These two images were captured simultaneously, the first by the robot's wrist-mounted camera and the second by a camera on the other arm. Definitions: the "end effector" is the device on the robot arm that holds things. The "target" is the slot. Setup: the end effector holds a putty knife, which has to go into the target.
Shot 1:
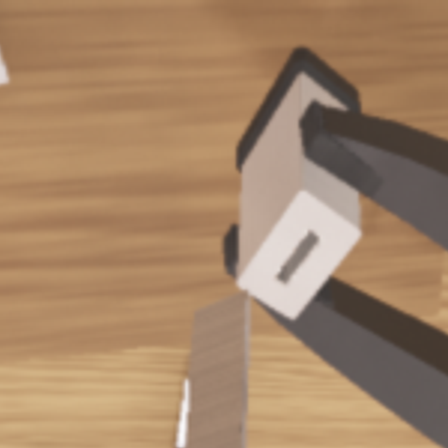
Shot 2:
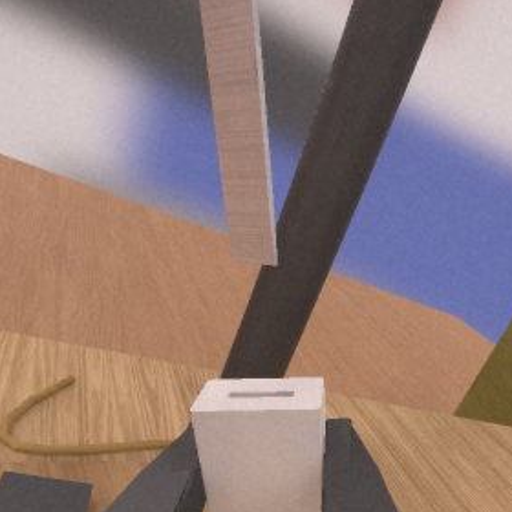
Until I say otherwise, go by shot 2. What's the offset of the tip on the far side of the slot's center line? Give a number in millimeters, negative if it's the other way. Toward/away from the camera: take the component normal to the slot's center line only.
15
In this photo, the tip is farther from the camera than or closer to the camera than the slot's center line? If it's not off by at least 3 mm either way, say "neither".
Farther
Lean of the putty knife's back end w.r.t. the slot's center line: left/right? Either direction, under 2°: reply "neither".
neither
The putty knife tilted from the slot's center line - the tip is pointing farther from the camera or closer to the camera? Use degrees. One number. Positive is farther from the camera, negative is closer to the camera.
0
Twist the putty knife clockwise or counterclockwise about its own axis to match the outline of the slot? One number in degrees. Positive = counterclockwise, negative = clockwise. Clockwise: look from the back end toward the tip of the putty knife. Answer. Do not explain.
30
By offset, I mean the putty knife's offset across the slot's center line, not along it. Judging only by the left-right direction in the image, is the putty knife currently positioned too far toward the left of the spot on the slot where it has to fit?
No
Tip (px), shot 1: (221, 301)
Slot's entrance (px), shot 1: (297, 259)
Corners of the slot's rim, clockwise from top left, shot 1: (309, 231), (321, 239), (285, 286), (274, 278)
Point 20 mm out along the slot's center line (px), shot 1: (297, 330)
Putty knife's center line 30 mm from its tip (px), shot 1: (215, 427)
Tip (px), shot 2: (254, 263)
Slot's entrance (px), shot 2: (260, 393)
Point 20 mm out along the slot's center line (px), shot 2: (249, 291)
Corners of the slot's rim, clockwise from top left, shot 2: (230, 390), (293, 389), (291, 395), (227, 397)
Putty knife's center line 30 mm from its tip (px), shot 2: (236, 90)
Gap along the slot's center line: 22 mm
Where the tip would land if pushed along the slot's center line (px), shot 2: (264, 363)
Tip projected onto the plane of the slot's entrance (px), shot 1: (226, 221)
